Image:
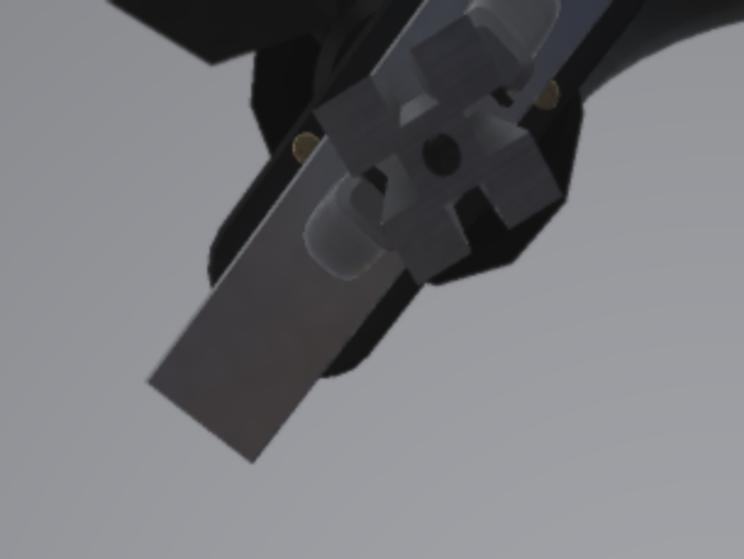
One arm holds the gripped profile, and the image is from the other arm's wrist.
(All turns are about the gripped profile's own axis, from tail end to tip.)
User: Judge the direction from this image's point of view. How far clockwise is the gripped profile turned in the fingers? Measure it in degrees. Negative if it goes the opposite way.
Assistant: 18
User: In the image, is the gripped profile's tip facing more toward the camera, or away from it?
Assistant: Toward
